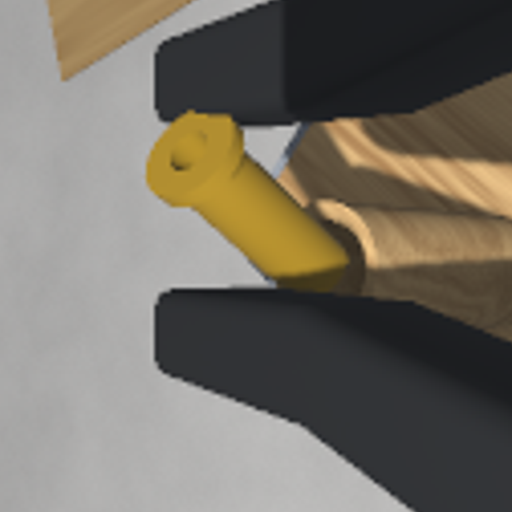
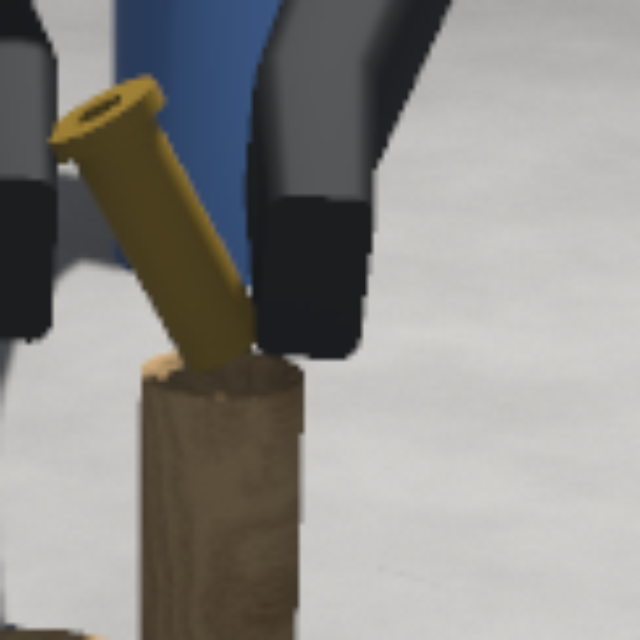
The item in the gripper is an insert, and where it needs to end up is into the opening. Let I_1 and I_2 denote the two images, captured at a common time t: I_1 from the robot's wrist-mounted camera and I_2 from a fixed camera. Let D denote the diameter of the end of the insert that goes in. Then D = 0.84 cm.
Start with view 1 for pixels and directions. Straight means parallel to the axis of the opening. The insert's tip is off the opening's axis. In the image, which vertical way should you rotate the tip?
Up
